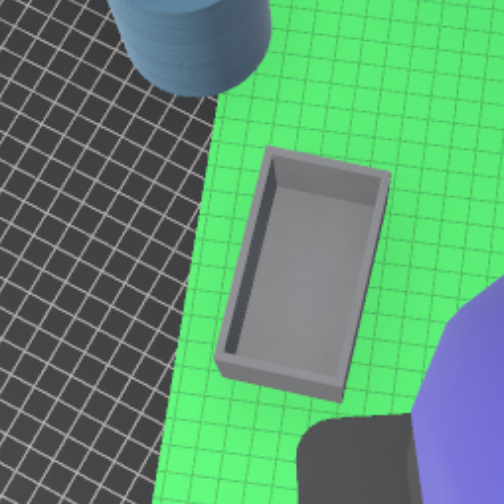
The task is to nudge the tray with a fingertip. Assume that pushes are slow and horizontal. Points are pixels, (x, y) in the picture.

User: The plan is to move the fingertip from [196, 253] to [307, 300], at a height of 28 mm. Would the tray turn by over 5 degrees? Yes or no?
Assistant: Yes
